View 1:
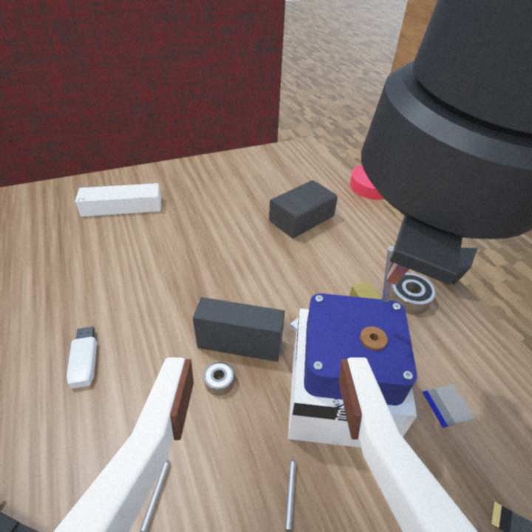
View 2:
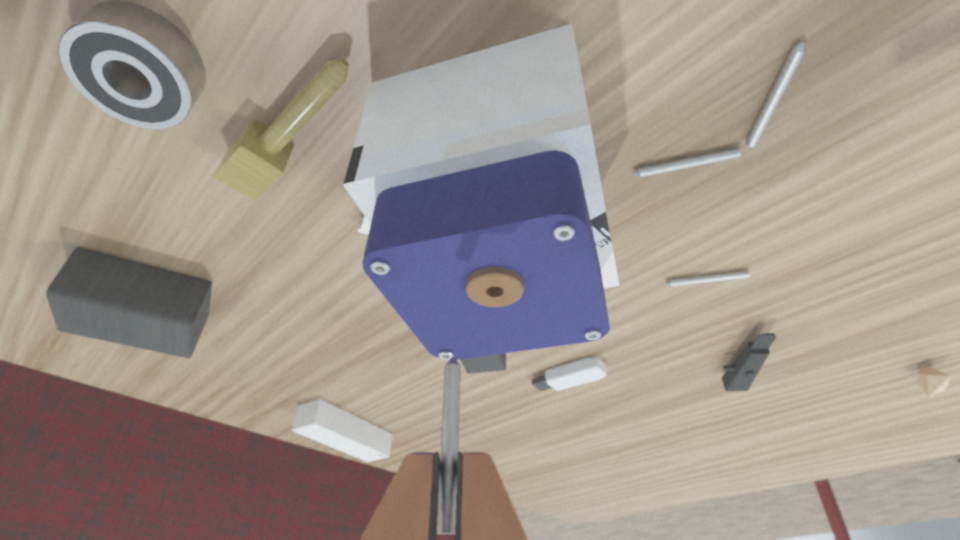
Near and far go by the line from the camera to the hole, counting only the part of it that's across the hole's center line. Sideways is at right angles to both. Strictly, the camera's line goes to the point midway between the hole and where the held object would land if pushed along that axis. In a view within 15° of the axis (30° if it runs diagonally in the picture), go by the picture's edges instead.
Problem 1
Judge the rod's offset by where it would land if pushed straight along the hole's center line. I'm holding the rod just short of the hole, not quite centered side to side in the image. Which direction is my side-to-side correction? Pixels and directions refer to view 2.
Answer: Rightward.
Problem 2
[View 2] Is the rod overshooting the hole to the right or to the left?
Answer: left
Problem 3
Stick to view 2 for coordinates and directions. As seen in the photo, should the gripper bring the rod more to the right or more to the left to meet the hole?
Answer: It should bring it more to the right.
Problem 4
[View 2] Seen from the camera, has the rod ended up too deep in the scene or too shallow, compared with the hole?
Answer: Too deep
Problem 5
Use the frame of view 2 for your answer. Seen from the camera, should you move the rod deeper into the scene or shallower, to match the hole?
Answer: Shallower
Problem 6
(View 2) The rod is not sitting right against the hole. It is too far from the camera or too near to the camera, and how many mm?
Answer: Too far from the camera, by 1 mm.
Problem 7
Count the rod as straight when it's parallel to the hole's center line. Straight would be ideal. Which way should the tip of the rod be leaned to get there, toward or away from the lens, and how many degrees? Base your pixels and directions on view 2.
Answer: Away from the lens, 9°
